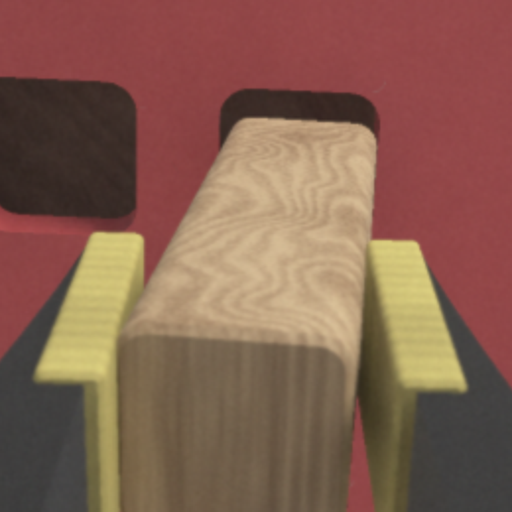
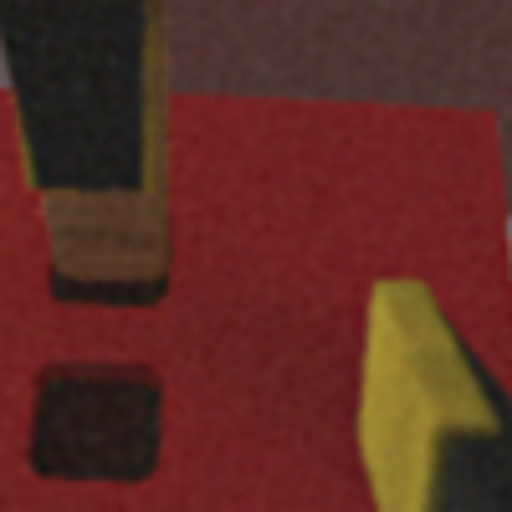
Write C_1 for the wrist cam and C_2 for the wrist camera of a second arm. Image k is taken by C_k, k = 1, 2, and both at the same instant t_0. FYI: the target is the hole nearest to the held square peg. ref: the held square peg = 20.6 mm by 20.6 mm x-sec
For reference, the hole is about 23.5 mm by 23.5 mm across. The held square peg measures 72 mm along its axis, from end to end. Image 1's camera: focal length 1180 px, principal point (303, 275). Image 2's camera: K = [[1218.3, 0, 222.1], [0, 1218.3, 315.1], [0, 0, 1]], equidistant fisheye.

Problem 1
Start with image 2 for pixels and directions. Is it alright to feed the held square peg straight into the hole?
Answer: Not yet. Swing the held square peg's tail end 6 degrees away from the viewer, pivoting on its tip. Then slide it straight in.
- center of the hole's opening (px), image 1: (297, 168)
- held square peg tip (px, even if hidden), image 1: (301, 190)
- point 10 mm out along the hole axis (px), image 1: (298, 189)
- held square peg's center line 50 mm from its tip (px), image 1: (260, 335)
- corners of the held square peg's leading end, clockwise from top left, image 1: (235, 120), (372, 128), (364, 257), (233, 248)
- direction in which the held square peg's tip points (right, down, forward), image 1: [0.08, -0.37, 0.93]
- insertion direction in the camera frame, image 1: [-0.03, -0.38, 0.93]
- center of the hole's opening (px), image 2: (109, 253)
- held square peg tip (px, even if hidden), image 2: (113, 230)
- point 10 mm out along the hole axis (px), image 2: (107, 224)
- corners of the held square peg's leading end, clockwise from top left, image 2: (66, 184), (166, 187), (162, 278), (58, 275)
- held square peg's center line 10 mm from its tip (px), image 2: (110, 204)
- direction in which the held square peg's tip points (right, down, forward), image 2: [-0.03, 0.40, 0.92]
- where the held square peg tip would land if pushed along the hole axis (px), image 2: (114, 251)
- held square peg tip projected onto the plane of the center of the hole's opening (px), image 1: (299, 175)
